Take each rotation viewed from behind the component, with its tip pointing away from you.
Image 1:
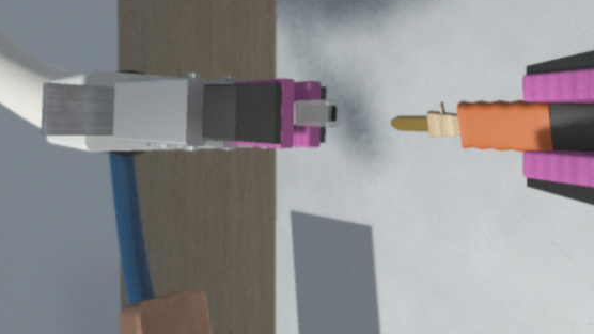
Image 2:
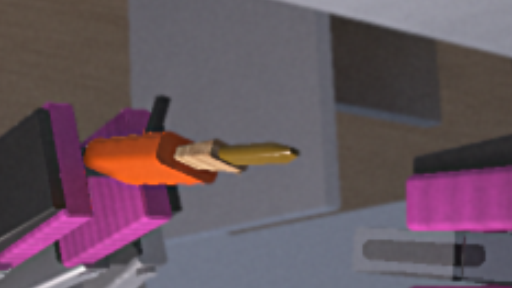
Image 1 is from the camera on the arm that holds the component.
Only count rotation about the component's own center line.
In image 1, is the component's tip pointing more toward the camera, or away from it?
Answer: Away
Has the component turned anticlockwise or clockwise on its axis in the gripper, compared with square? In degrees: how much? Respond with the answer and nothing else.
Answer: 17° anticlockwise
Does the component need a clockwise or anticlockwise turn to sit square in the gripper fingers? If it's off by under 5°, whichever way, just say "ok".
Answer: Clockwise
